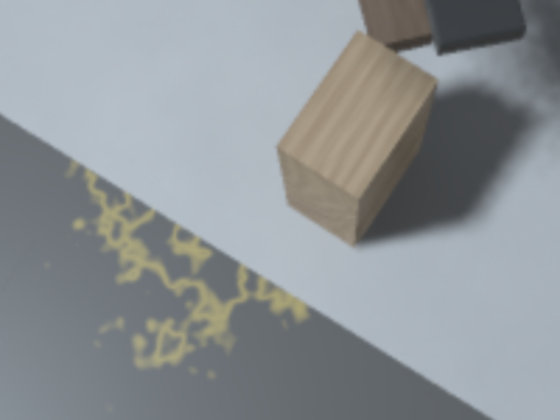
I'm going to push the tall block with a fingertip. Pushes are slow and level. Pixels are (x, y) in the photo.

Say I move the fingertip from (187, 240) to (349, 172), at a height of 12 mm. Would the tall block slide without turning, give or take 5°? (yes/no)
yes
